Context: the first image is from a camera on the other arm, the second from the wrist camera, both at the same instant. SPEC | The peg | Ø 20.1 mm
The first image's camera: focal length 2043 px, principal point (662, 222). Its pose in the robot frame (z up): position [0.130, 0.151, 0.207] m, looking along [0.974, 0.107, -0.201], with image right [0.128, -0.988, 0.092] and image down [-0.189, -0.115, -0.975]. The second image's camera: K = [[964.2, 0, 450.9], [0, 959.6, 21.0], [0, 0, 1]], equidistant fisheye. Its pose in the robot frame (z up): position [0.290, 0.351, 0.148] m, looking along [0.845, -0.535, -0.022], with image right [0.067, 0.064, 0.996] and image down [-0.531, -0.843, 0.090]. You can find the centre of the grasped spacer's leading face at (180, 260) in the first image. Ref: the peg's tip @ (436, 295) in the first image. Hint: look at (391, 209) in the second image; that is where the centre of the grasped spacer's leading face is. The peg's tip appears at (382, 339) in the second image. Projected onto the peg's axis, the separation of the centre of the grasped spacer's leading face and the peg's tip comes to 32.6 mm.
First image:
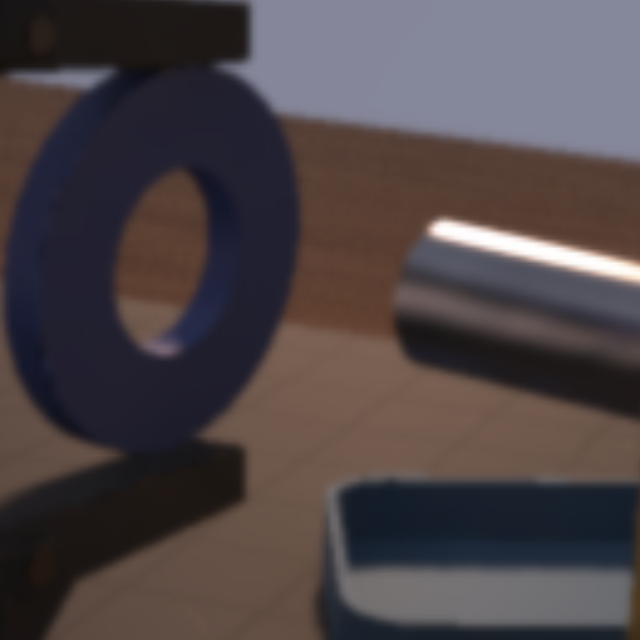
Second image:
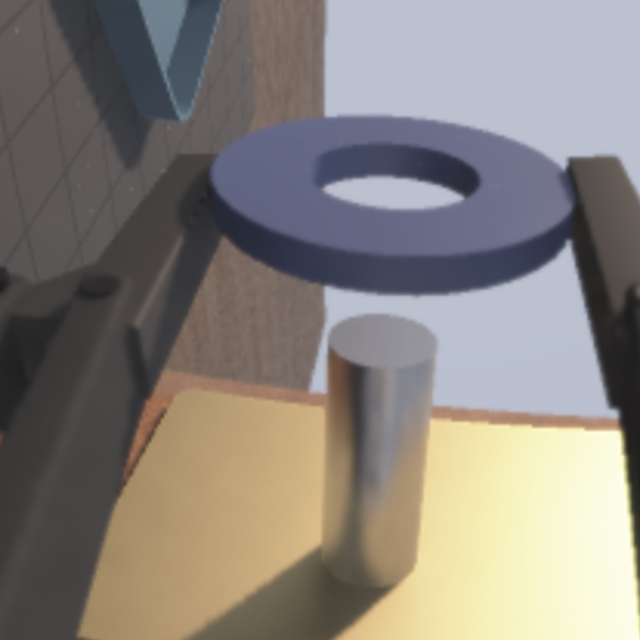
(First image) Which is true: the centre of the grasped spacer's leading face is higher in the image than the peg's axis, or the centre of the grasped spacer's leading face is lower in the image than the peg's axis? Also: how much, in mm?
lower, 3.6 mm
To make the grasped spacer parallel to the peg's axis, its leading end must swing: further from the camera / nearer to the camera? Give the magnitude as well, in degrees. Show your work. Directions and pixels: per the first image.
Leading end at (180, 260)
10 mm back along its center line: (125, 248)
If it were straight, that would be at (126, 247)
The difference has a component of 1.5 px nearer to the camera
At about 4.81 px/mm, that's 1.5 / 4.81 = 0.3 mm
Its back end leans asin(0.3 / 10) = 2° that way, so its leading end points further from the camera
So: nearer, 2°
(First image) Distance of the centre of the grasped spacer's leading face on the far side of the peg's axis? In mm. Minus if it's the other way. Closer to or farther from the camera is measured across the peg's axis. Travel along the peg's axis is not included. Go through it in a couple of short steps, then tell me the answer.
The first image: leading end at (180, 260), peg at (436, 295)
The second image: leading end at (391, 209), peg at (382, 339)
Let g be the gap along the axis, d the offset away from the first image's camera, and s the offset downward in the first image
s ≈ 3.6 mm
In the first image it looks 35.7 mm out along the axis: 0.84 g - 0.54 d = 35.7
In the second image it looks 20.3 mm out along the axis: 0.87 g + 0.49 d - 0.11 s = 20.3
Solving: g = 32.5 mm, d = -15.5 mm
So: -15.5
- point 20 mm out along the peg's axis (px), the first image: (322, 268)
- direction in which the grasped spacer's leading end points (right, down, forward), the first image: [0.89, 0.17, -0.43]
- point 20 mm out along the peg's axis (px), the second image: (389, 241)
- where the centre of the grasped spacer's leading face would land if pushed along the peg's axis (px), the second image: (379, 385)
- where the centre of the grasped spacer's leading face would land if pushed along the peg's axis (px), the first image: (368, 306)
